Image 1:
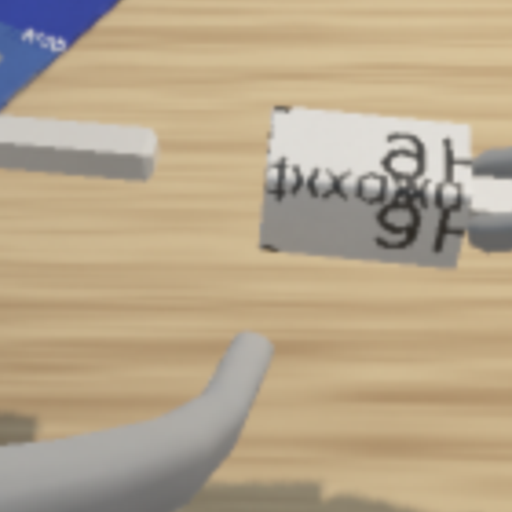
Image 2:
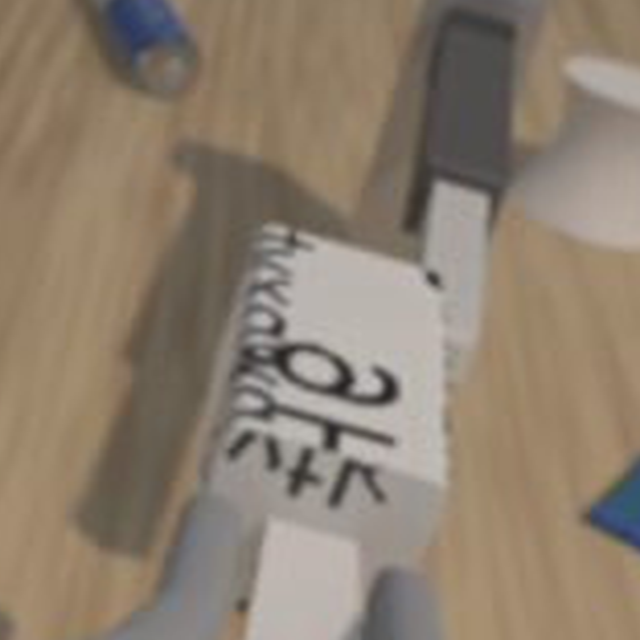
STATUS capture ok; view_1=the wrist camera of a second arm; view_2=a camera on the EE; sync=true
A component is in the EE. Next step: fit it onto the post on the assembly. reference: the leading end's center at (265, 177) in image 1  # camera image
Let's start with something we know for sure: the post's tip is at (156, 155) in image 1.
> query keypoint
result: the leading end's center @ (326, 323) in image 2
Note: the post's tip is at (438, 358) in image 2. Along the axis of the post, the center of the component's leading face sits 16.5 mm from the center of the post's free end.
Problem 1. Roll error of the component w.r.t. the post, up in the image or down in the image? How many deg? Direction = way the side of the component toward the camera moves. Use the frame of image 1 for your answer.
up, 2°
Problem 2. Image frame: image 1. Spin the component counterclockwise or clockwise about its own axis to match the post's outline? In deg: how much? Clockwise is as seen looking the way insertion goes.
counterclockwise, 2°
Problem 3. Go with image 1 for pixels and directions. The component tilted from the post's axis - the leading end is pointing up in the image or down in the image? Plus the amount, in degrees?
up, 1°
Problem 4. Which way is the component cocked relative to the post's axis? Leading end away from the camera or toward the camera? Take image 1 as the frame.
toward
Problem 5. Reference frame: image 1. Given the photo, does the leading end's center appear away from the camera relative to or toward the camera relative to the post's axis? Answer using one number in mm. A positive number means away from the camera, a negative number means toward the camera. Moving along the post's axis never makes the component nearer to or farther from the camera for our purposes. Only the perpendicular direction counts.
-12.2
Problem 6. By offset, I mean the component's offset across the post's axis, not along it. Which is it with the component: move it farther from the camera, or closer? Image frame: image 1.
Move it farther from the camera, 12.2 mm.
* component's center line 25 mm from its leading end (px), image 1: (471, 198)
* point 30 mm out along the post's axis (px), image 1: (383, 176)
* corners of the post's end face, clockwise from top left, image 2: (424, 335), (462, 347), (451, 380), (413, 368)
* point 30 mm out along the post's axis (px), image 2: (415, 560)
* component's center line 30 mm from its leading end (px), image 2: (302, 611)
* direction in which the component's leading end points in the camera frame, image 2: [0.12, -0.46, 0.88]
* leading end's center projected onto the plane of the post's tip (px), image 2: (348, 235)
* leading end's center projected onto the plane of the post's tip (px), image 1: (132, 165)
